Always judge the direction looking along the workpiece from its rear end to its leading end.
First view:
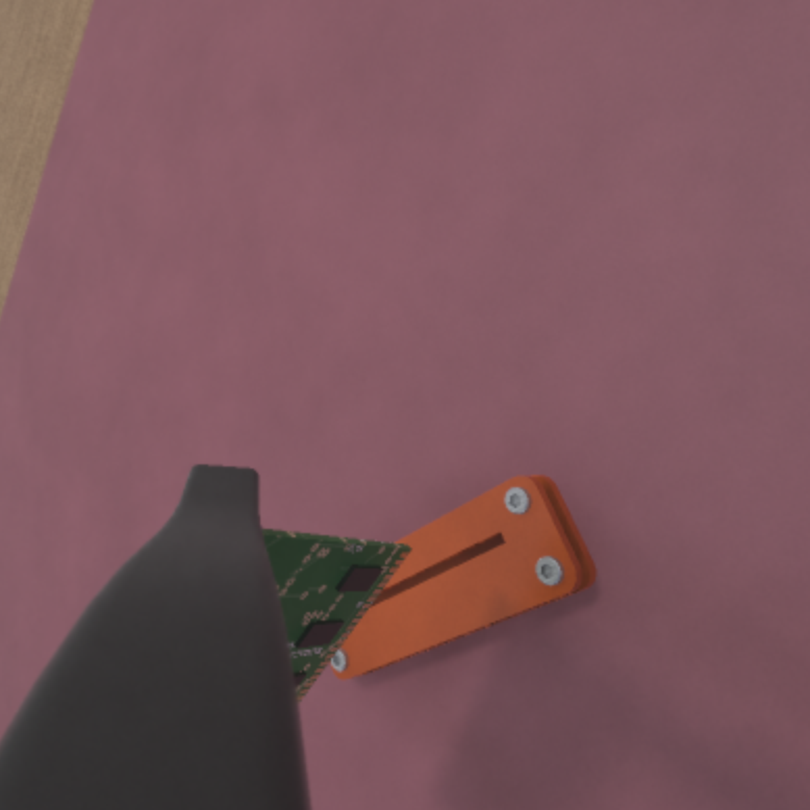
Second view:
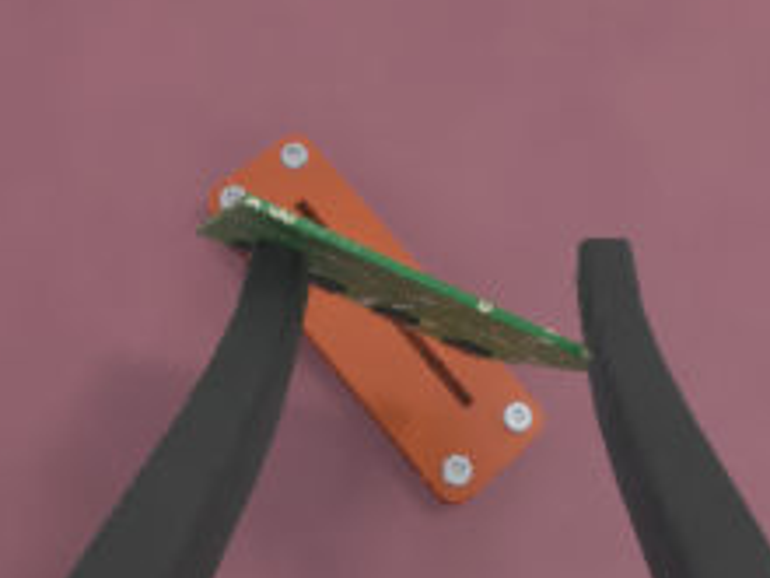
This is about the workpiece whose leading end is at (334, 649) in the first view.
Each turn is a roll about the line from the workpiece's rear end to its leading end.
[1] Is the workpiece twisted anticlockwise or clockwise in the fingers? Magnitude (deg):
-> clockwise, 23°
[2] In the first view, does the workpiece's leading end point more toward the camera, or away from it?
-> away
